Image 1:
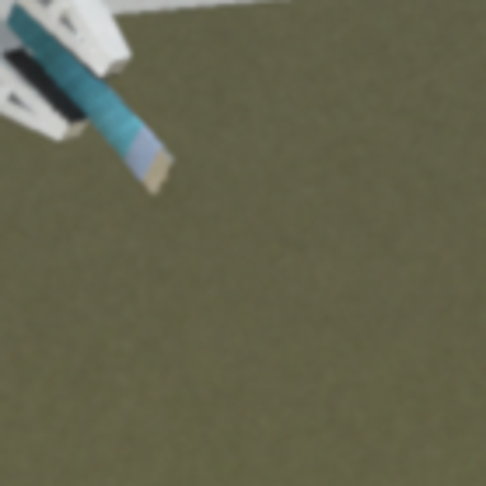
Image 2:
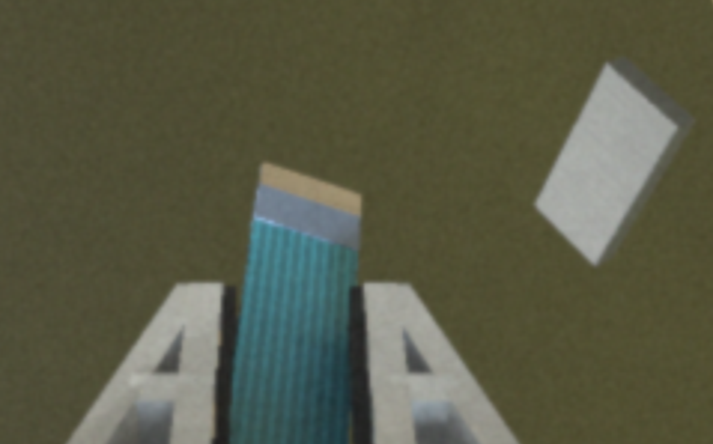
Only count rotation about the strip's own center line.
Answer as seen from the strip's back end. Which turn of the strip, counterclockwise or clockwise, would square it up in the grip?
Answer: Counterclockwise

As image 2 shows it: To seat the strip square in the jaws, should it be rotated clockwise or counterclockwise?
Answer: Counterclockwise
